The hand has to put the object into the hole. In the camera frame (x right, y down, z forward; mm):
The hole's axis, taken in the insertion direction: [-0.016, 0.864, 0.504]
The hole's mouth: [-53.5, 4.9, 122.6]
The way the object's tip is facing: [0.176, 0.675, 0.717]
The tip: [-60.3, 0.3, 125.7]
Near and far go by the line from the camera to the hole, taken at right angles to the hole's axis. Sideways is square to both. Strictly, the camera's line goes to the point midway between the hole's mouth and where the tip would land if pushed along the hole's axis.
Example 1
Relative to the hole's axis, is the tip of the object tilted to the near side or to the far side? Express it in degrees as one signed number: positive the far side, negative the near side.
9

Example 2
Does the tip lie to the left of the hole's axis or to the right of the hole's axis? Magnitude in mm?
3.7 mm left

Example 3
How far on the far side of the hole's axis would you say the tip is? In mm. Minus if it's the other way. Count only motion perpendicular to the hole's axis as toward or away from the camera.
7.6

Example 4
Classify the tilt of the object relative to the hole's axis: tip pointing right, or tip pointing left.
right
